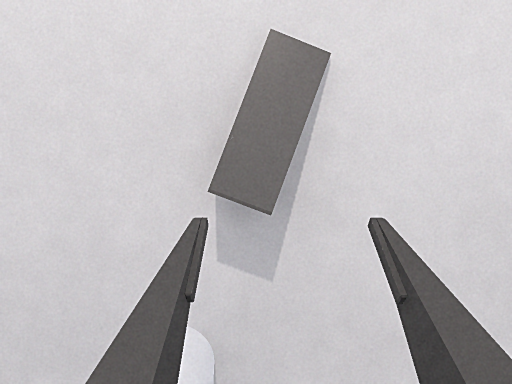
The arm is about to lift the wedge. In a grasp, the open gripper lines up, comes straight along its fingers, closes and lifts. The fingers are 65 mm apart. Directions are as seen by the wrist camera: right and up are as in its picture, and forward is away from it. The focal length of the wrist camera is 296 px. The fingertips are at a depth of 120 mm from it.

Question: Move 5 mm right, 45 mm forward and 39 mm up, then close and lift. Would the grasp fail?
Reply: Yes

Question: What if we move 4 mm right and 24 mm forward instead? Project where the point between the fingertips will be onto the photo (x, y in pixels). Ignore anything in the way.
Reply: (290, 216)

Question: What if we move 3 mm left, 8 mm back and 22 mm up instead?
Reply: (282, 165)

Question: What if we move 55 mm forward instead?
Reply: (277, 212)

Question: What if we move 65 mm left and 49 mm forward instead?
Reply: (165, 212)

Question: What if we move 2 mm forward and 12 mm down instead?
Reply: (287, 250)

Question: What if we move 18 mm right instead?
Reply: (331, 221)

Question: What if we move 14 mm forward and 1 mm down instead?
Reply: (284, 221)

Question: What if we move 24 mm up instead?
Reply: (287, 162)
